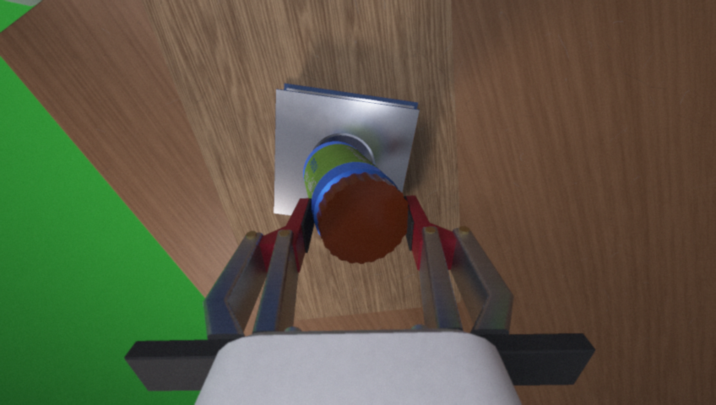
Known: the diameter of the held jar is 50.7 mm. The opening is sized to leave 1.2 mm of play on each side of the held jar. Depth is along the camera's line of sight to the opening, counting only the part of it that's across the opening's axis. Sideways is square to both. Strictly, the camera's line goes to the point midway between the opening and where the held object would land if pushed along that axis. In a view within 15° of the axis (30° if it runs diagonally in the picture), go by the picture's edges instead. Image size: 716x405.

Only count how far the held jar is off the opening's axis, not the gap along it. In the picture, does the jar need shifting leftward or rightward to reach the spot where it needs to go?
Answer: It needs shifting rightward.
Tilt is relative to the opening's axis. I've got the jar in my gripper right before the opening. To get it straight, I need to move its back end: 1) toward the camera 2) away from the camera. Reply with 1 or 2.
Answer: 2
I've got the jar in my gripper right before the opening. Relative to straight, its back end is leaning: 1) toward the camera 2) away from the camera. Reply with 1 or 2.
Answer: 1
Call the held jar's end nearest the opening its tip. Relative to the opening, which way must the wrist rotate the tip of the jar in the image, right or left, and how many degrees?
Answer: Right, 16 degrees
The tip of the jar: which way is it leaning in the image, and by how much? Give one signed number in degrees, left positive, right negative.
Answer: 16°
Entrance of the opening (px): (342, 166)
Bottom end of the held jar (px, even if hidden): (334, 172)
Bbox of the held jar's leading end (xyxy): [305, 143, 362, 199]
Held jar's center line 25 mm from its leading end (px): (340, 182)
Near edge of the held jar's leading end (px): (343, 144)
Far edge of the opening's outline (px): (332, 193)
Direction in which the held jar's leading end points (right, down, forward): [-0.25, -0.38, 0.89]
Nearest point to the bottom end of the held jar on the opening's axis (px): (340, 172)
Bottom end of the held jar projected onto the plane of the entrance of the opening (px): (337, 166)
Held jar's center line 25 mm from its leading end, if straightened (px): (330, 182)
